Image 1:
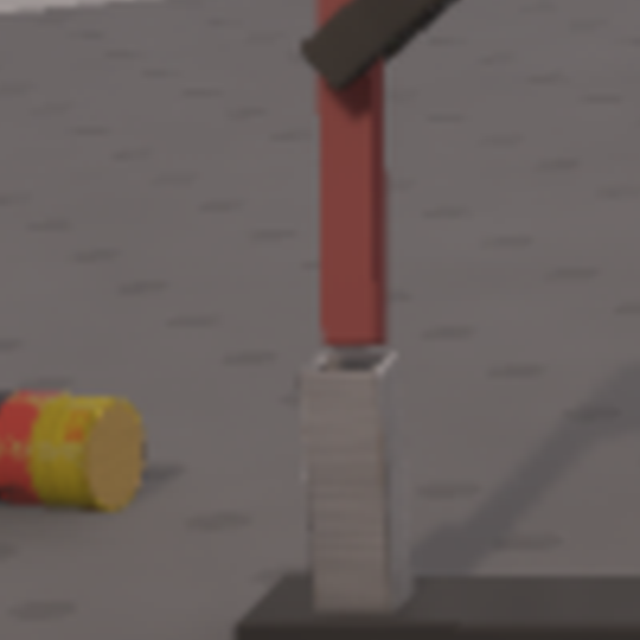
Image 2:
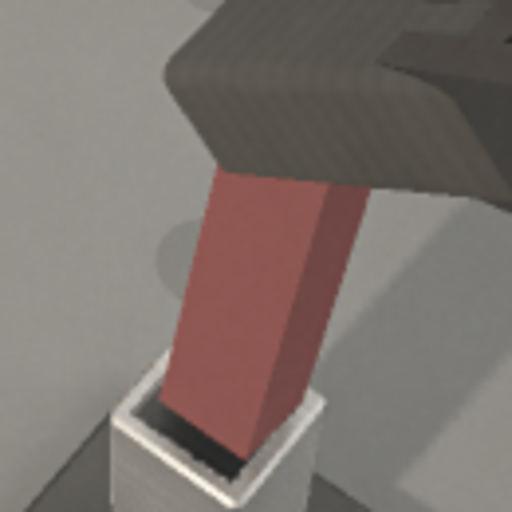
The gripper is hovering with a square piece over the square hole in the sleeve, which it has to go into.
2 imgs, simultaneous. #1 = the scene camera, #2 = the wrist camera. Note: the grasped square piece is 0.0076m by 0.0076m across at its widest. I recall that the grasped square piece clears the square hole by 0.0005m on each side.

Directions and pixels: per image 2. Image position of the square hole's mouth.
(216, 406)

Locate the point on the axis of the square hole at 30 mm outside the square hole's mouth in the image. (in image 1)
(334, 153)

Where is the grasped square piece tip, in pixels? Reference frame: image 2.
(229, 403)

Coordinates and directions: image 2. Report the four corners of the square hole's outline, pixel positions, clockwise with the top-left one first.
(201, 335), (298, 399), (231, 481), (135, 412)

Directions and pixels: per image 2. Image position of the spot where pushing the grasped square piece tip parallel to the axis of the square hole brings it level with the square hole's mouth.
(228, 418)

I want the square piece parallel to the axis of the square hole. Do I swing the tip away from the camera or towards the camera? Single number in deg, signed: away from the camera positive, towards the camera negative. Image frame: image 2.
15

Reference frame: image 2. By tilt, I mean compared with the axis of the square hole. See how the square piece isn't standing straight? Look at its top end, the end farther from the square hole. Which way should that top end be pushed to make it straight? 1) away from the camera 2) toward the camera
2

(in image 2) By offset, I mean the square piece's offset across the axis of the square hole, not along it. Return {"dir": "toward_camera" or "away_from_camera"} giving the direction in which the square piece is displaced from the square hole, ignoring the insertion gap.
{"dir": "toward_camera"}

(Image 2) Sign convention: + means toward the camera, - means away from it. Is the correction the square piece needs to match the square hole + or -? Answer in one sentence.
The correction is -.

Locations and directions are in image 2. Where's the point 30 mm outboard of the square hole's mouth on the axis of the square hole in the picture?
(232, 200)

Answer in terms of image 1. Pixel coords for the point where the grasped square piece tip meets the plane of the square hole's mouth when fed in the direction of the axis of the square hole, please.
(356, 363)

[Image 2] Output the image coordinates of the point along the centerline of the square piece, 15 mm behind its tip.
(268, 267)

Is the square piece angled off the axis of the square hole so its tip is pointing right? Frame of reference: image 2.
no

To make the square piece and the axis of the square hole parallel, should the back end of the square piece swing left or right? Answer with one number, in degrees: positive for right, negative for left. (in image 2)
-7

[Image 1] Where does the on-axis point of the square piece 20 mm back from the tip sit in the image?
(353, 204)

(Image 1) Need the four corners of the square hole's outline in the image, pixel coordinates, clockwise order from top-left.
(310, 369), (326, 356), (385, 355), (370, 369)

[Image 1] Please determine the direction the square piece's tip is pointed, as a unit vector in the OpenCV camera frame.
[0.01, 1.00, -0.06]

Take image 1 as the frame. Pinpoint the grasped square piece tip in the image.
(355, 345)

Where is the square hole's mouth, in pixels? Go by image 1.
(348, 362)
